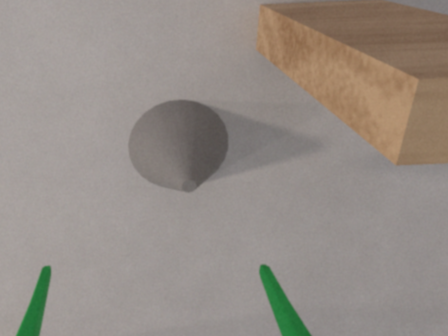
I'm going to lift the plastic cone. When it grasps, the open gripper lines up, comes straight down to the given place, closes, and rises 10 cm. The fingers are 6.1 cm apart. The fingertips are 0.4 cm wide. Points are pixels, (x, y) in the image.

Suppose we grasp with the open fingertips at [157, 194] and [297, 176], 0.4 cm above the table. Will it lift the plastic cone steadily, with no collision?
No
